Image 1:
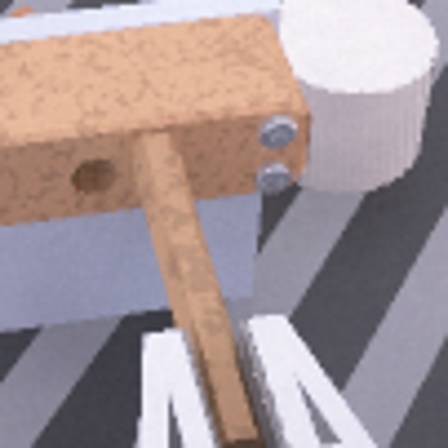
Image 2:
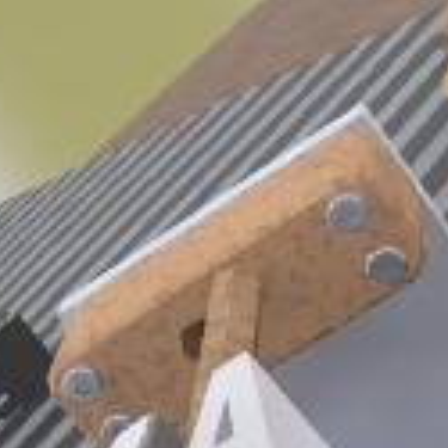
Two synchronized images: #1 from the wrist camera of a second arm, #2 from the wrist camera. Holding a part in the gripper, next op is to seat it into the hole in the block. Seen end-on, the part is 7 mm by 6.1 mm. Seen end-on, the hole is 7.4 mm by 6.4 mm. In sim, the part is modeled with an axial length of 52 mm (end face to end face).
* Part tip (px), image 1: (153, 149)
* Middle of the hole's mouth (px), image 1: (94, 177)
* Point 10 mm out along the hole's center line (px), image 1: (108, 227)
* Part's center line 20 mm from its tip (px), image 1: (183, 255)
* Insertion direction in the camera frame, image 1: [-0.18, -0.70, 0.69]
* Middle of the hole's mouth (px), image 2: (206, 343)
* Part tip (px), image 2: (238, 288)
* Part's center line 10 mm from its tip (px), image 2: (233, 322)
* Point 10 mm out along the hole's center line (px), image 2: (199, 377)
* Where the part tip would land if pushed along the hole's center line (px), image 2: (238, 287)
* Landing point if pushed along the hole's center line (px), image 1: (153, 148)
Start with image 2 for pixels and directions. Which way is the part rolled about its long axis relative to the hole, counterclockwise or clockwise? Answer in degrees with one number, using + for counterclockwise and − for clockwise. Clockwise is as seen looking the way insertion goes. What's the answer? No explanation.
-1
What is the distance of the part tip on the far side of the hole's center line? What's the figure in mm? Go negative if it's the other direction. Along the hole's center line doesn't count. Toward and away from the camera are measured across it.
-8.8
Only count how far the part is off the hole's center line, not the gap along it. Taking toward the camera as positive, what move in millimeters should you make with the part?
-8.8 mm
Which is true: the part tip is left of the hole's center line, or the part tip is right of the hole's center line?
Right
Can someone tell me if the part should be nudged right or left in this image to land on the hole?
It should be nudged left.
